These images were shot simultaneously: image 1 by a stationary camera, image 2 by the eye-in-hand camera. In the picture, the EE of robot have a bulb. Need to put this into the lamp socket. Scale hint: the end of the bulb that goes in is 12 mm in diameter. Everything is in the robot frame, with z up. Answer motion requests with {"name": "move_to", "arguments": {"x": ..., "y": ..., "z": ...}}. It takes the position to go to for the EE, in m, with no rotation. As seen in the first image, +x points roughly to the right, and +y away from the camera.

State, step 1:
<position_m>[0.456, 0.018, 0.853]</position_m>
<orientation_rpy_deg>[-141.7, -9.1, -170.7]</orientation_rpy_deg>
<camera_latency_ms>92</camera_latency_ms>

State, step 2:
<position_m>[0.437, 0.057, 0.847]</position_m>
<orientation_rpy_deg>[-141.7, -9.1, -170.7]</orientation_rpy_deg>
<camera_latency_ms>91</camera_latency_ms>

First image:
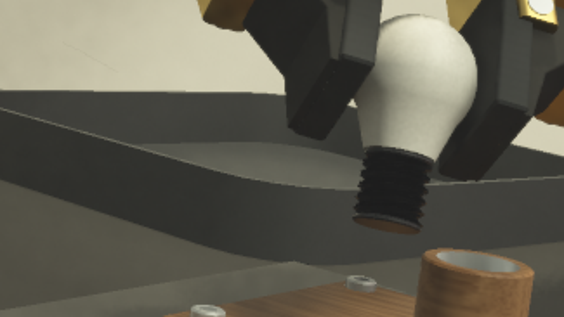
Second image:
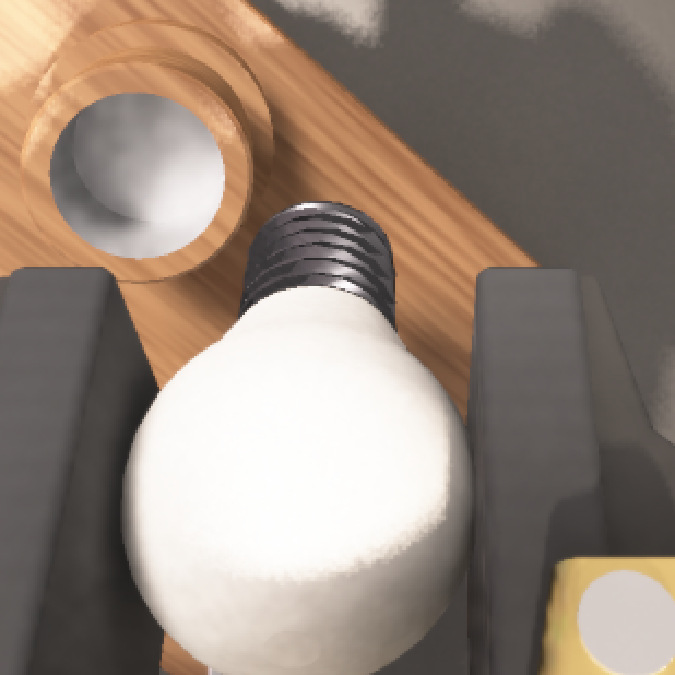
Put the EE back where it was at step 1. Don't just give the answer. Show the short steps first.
Now at [0.437, 0.057, 0.847]
Move by [0.019, -0.039, 0.006]
x: 0.437 + 0.019 = 0.456
y: 0.057 - 0.039 = 0.018
z: 0.847 + 0.006 = 0.853
Answer: {"name": "move_to", "arguments": {"x": 0.456, "y": 0.018, "z": 0.853}}

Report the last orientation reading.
[-141.7, -9.1, -170.7]
